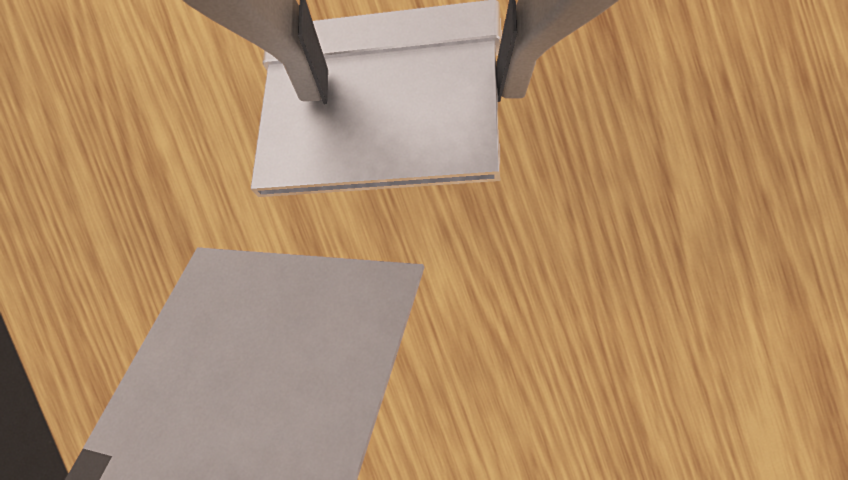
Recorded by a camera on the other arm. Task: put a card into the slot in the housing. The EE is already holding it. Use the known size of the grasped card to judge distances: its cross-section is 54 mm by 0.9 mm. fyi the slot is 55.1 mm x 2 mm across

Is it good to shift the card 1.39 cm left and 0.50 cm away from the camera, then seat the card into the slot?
Not yet. That move goes the wrong way. Tilt the card's tail end 15.9° right and 8.2° away from the camera, pivoting on its tip. Roll it 8.4° clockwise, as seen from its tail end. Move the card 1.39 cm right and 0.50 cm away from the camera. Then guide it straight in.
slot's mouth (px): (372,184)
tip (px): (301,255)
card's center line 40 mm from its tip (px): (213,451)
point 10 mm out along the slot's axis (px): (370,225)
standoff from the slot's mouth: 2.02 cm
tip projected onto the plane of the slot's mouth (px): (310,168)
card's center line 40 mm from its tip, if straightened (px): (280,465)
